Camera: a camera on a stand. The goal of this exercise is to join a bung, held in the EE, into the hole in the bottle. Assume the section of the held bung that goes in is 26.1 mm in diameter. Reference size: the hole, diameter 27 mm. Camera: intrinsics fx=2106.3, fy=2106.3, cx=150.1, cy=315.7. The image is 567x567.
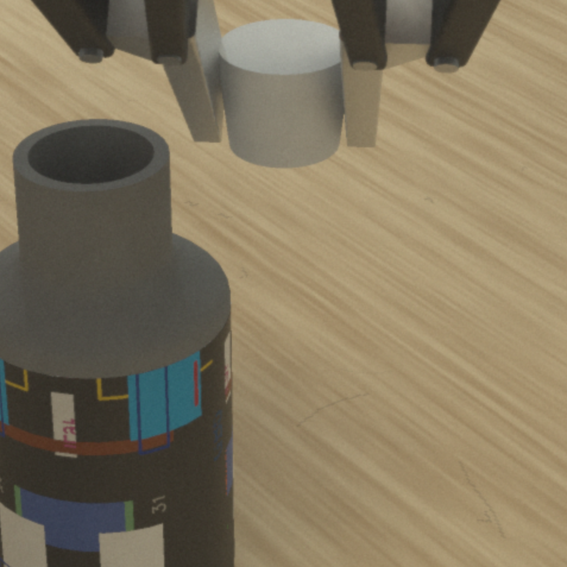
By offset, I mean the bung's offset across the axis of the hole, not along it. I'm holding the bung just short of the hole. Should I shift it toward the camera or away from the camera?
I should shift it toward the camera.

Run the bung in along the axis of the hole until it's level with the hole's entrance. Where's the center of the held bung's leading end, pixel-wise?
x=284, y=143

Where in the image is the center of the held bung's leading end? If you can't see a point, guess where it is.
x=284, y=142

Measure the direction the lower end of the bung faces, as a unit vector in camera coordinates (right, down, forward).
[0.03, 0.85, 0.53]

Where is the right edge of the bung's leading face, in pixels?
x=339, y=141

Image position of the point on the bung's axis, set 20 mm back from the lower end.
x=284, y=56

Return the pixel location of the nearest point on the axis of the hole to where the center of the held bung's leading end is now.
x=90, y=153

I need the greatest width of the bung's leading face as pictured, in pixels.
110 px

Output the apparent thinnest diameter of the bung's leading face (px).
50 px

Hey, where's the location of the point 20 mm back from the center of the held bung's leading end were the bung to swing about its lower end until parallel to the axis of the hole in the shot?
x=284, y=56

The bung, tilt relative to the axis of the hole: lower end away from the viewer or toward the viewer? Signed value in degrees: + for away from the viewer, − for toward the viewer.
0

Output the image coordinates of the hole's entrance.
x=90, y=154

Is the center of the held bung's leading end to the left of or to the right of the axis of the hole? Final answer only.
Right

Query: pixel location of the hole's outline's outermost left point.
x=27, y=155

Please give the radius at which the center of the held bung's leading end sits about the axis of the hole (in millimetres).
41.3 mm
